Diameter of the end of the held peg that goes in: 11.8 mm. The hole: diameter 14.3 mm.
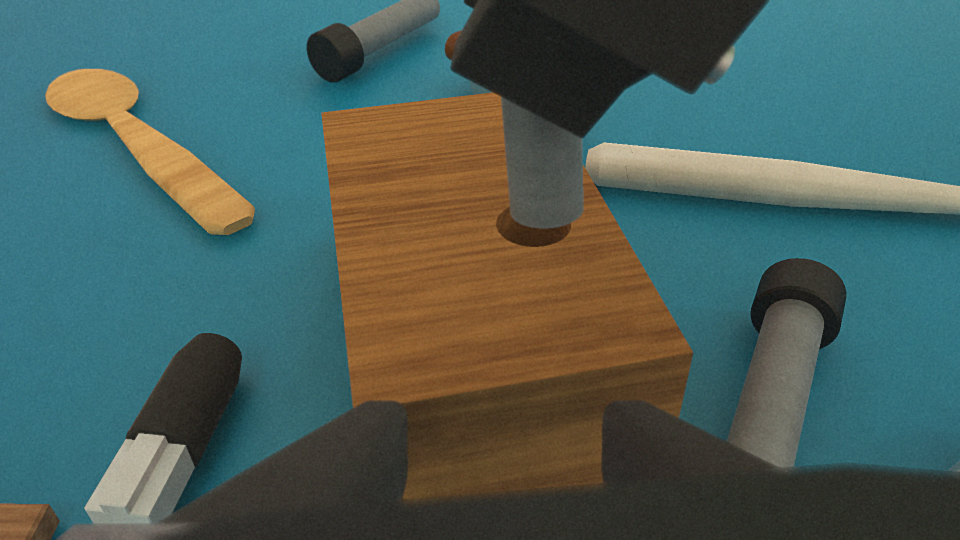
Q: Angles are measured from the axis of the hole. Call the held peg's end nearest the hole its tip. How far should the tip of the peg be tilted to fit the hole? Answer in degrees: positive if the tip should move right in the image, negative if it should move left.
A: -5°
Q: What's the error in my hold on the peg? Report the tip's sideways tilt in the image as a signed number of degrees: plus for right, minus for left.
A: 5°
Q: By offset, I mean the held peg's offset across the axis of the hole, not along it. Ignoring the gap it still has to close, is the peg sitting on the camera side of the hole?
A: Yes
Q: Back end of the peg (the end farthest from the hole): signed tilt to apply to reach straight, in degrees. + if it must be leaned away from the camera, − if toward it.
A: -6°
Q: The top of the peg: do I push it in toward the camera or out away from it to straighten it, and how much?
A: In toward the camera, 6 degrees
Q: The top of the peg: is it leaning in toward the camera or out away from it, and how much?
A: Out away from the camera, 6 degrees
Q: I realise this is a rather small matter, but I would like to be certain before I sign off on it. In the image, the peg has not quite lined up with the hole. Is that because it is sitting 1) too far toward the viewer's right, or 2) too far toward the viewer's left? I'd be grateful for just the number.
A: 1
